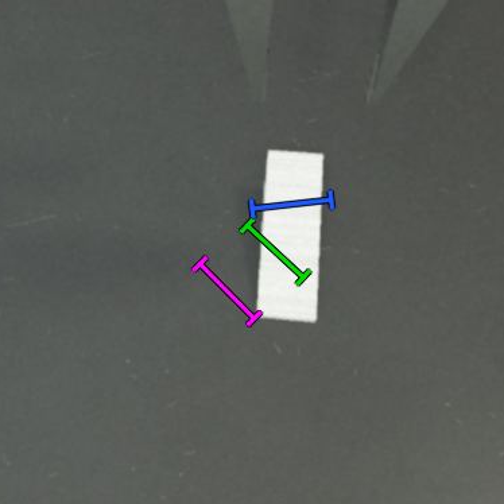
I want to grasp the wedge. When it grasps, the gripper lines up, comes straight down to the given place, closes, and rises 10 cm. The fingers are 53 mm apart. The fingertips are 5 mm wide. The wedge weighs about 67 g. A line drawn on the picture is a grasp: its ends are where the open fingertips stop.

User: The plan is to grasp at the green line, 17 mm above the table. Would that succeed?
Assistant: No
